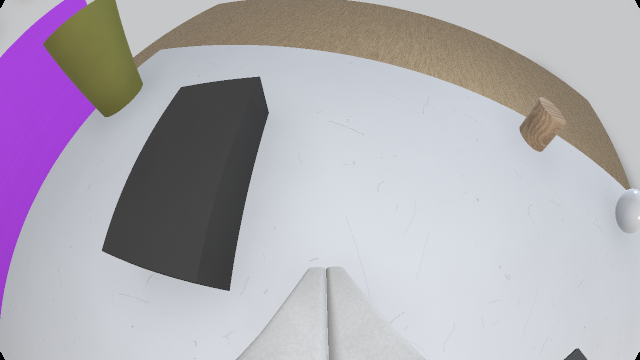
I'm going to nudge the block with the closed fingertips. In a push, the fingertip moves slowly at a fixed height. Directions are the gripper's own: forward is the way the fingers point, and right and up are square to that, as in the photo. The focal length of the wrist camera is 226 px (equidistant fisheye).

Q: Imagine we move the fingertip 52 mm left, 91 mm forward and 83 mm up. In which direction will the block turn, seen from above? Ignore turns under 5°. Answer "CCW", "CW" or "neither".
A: CCW

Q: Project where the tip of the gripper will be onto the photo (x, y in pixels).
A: [245, 83]

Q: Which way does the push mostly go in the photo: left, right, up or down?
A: up

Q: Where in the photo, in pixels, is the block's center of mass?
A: [191, 167]
